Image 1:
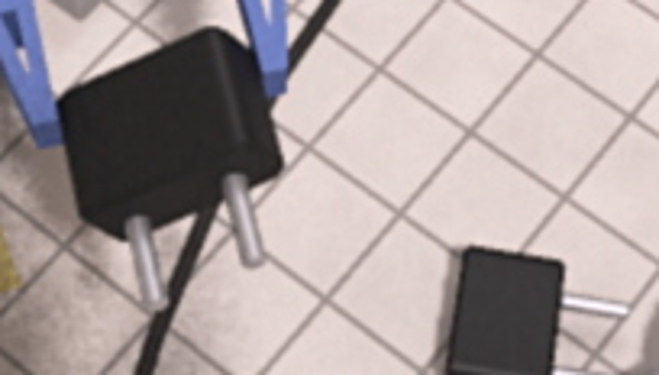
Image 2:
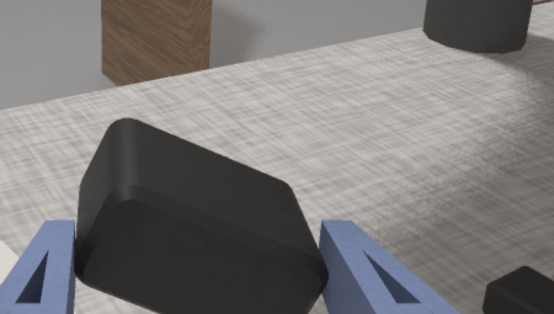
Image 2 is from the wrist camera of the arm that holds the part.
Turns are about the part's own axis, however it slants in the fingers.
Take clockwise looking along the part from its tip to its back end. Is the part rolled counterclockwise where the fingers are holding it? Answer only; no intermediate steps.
yes
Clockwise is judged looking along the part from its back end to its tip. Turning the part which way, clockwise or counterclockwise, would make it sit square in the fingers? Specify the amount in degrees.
counterclockwise, 24°
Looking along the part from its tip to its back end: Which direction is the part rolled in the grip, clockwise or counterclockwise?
counterclockwise
